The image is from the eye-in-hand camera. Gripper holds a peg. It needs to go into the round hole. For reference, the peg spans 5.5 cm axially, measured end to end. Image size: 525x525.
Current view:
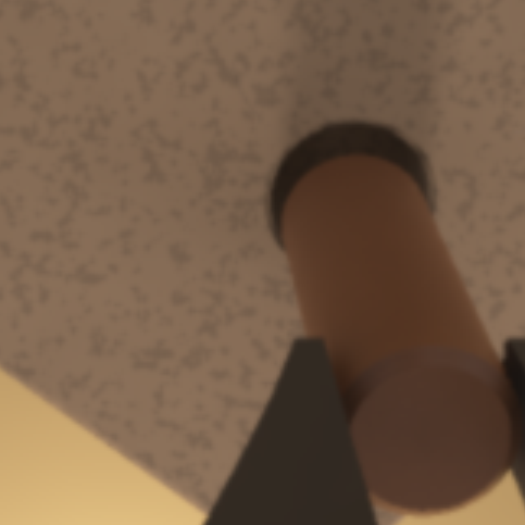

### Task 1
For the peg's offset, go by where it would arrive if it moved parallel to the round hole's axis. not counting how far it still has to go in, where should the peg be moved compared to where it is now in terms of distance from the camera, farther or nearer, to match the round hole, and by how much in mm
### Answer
nearer, 2.0 mm

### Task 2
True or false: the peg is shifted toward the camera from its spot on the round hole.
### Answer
False

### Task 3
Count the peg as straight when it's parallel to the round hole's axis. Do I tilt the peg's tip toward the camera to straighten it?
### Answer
Yes.

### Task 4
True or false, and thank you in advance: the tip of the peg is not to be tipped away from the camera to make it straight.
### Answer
True

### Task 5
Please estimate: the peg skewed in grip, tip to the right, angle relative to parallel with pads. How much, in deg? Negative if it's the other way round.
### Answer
-0.9
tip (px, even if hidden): [353, 220]
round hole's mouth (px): [350, 199]
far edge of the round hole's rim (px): [374, 267]
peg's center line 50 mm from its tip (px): [419, 411]
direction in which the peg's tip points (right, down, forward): [-0.02, -0.33, 0.94]
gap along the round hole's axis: 1.6 mm
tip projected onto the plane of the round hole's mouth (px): [351, 214]
